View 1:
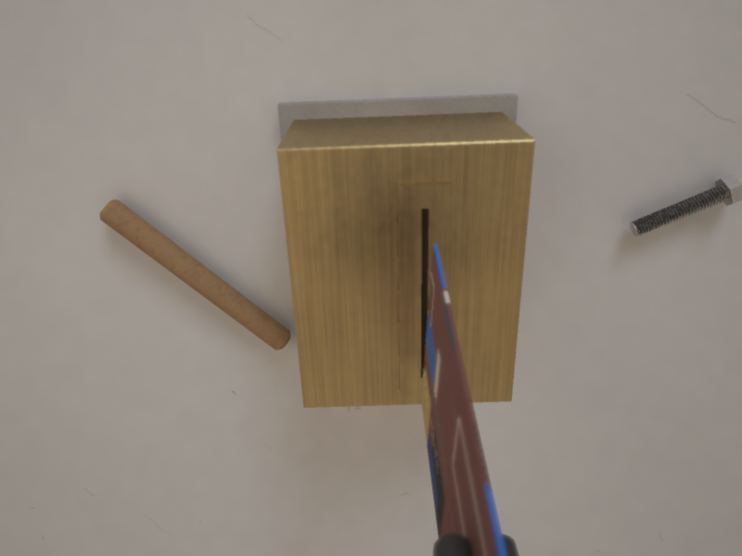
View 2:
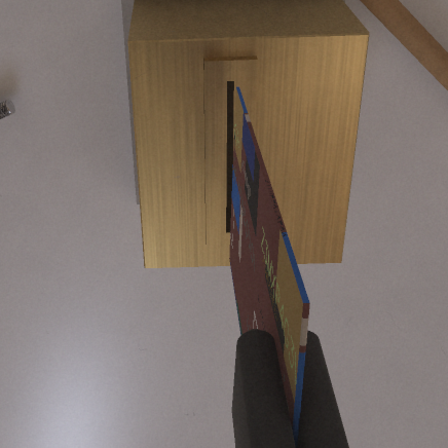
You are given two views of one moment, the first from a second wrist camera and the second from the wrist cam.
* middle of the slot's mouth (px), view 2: x=229, y=162
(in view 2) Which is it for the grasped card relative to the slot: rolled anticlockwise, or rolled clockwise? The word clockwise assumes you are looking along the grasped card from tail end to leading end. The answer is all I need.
clockwise
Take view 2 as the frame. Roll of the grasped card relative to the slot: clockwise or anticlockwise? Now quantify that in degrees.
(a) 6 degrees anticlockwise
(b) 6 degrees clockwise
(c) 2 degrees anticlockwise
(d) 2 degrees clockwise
d
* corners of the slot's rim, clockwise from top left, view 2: x=227, y=82, x=234, y=82, x=232, y=231, x=226, y=231
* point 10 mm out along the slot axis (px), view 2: x=233, y=182
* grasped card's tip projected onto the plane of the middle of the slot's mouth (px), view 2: x=230, y=153
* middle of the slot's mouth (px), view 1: x=424, y=299
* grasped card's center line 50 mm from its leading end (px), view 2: x=258, y=293
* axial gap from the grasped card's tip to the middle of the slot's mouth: 11 mm
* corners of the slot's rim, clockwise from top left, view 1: x=421, y=210, x=428, y=209, x=427, y=376, x=420, y=376
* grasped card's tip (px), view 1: x=428, y=328
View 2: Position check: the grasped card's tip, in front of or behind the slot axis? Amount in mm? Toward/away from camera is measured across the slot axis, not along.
in front, 3 mm
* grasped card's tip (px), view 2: x=234, y=176
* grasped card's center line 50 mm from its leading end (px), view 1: x=453, y=485
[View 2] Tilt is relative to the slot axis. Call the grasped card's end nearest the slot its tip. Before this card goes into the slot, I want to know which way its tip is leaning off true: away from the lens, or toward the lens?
Away from the lens
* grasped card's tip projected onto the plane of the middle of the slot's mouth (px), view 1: x=424, y=308
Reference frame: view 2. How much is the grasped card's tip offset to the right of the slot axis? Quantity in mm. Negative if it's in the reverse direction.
1
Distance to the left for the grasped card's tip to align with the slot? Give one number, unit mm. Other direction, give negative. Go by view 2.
1
